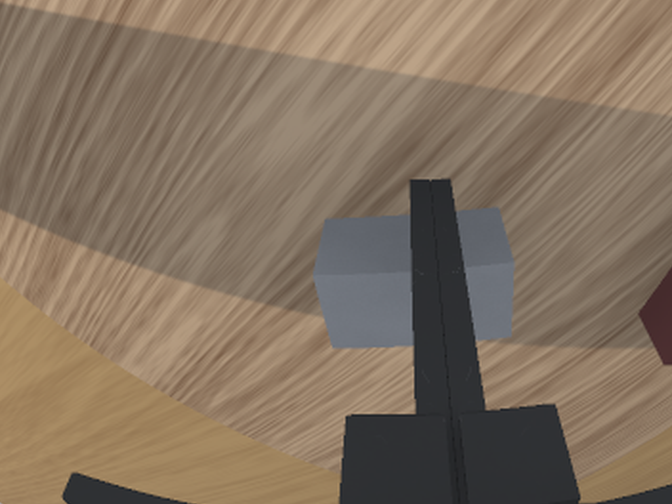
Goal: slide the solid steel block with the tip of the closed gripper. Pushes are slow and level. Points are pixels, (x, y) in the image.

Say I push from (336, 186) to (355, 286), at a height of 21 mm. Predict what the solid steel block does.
It slides, and turns counterclockwise by about 25° (seen from above).
